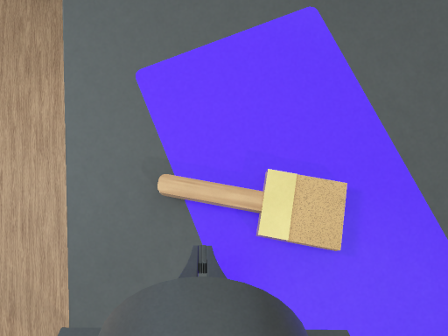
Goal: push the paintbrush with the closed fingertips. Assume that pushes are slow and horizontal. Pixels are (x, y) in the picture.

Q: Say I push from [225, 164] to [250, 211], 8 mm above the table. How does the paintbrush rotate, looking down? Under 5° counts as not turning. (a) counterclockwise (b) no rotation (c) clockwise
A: a
